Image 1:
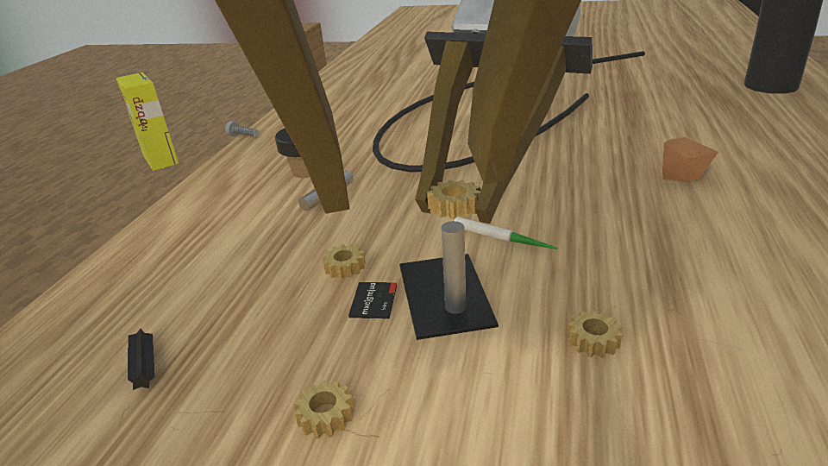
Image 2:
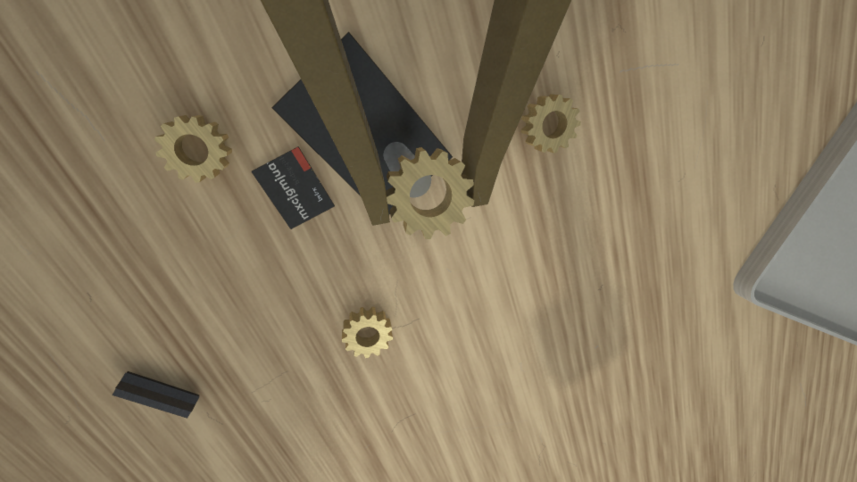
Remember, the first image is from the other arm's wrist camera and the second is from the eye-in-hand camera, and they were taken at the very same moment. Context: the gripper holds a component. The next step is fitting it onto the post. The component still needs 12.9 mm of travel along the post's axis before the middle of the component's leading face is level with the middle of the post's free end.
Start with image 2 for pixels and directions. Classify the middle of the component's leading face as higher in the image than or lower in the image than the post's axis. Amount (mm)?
lower, 0.2 mm

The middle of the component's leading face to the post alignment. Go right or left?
left

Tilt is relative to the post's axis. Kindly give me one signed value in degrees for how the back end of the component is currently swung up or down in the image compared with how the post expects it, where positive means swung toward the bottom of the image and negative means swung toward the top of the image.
-3°

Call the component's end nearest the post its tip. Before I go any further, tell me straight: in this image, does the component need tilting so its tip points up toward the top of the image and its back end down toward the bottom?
Yes
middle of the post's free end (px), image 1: [452, 227]
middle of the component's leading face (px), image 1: [454, 206]
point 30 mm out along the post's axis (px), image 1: [450, 175]
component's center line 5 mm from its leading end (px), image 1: [454, 197]
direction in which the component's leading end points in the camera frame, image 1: [0.07, 0.87, 0.48]
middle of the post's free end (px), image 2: [414, 180]
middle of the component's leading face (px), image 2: [426, 190]
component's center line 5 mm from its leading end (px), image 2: [428, 193]
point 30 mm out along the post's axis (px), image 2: [431, 204]
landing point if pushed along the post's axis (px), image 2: [419, 181]
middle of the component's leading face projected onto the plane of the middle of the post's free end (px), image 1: [455, 228]

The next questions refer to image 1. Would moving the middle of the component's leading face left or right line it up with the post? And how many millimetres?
left, 1.5 mm

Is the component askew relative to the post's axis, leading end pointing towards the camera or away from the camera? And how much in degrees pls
towards, 3°

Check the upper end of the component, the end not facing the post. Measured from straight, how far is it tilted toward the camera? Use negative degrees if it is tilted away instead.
-3°
